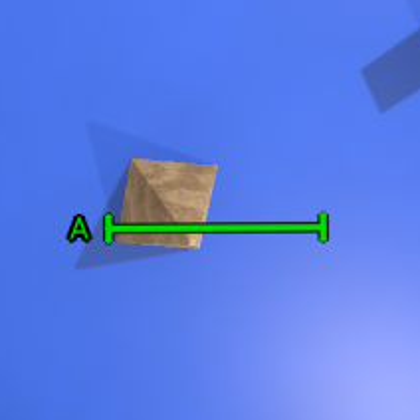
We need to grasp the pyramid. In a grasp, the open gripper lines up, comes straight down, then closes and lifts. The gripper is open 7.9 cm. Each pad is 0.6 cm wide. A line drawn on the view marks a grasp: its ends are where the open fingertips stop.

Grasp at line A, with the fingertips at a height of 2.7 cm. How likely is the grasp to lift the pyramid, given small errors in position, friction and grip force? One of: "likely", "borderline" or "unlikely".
likely
